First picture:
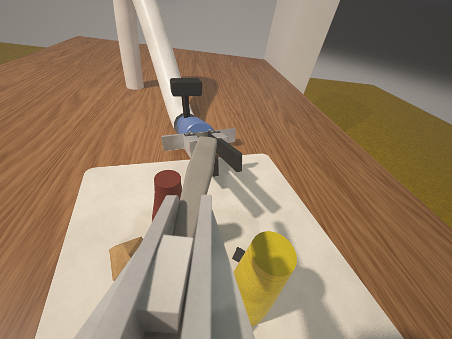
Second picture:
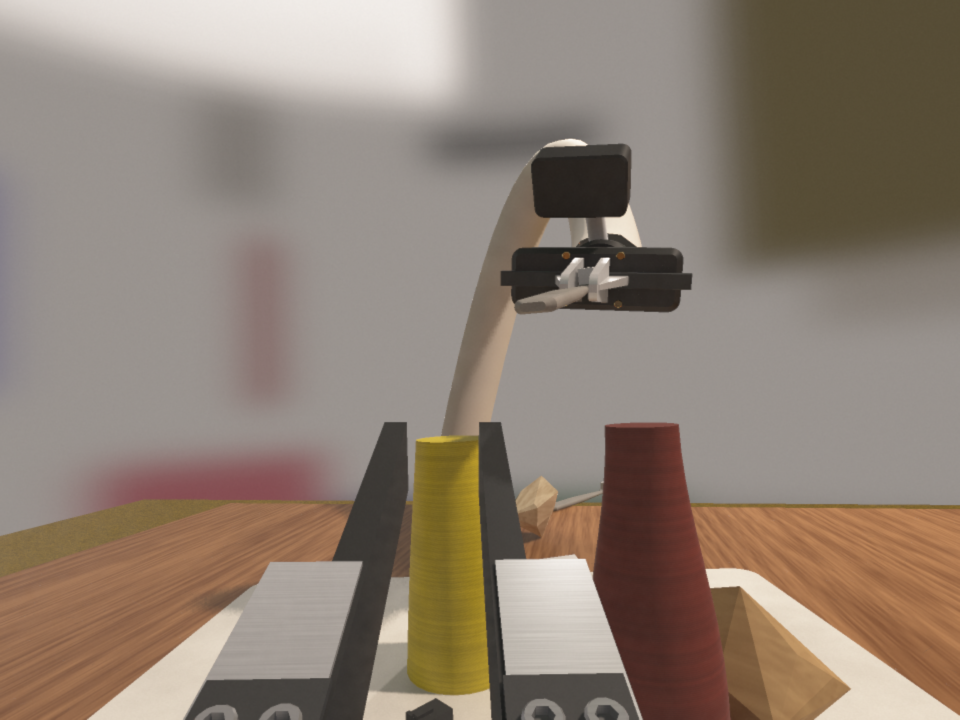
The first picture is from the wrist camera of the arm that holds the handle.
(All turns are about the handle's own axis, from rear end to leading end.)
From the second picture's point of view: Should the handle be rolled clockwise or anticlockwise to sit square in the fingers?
clockwise
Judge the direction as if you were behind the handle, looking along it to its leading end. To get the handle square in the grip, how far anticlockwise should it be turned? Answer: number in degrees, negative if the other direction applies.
7
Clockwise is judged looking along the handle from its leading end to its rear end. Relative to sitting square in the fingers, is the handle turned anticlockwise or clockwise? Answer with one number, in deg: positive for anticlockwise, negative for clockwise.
7
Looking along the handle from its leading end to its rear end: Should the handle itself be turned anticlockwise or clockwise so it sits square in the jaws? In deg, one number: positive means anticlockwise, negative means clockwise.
-7
